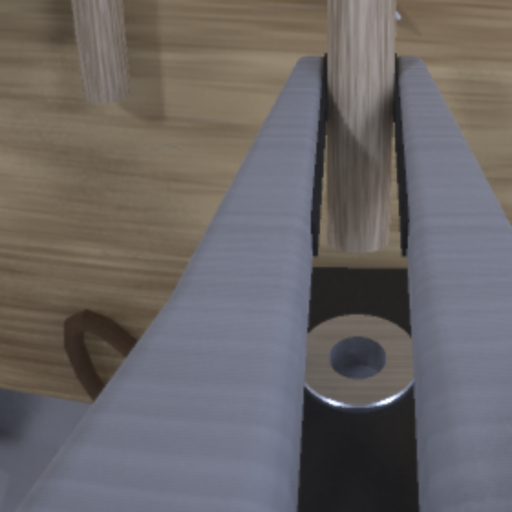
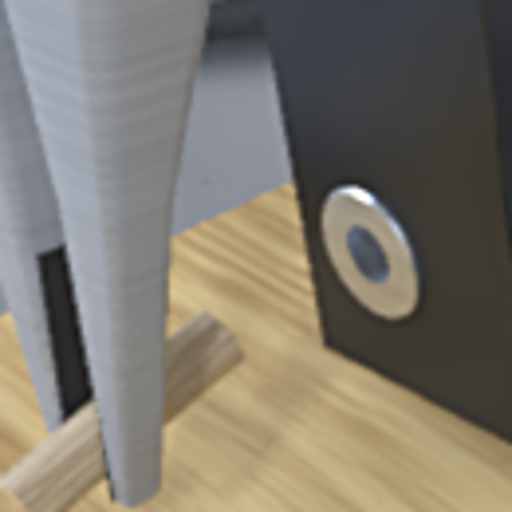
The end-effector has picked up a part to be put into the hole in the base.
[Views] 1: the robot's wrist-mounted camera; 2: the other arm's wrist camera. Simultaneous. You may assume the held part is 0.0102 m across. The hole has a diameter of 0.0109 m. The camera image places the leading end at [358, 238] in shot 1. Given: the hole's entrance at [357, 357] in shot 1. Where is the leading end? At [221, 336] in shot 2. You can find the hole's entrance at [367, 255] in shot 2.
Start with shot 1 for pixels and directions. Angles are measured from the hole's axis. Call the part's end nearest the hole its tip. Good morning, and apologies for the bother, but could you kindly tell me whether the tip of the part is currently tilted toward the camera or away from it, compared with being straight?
Toward
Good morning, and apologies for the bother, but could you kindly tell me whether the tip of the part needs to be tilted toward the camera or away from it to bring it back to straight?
Away
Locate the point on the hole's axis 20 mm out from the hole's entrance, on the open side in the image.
[358, 283]
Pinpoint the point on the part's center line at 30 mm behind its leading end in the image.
[360, 58]
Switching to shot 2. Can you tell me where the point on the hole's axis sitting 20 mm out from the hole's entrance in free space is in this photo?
[272, 307]
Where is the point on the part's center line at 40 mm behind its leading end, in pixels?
[18, 507]
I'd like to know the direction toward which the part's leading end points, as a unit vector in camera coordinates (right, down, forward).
[0.64, -0.60, 0.49]
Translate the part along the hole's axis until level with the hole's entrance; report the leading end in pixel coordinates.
[368, 254]
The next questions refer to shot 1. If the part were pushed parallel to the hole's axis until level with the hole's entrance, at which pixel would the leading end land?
[357, 357]
